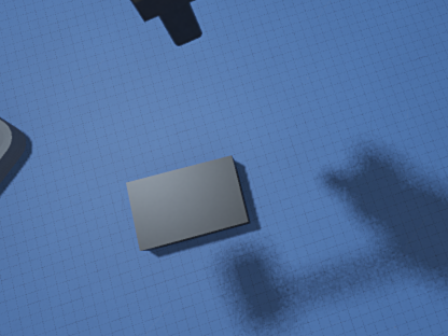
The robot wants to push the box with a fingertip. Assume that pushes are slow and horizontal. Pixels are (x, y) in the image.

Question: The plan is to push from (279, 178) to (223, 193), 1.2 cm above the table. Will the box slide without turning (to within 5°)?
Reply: Yes

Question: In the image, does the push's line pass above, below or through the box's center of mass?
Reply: Through it

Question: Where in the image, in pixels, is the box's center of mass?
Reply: (189, 203)

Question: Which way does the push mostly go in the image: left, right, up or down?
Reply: left
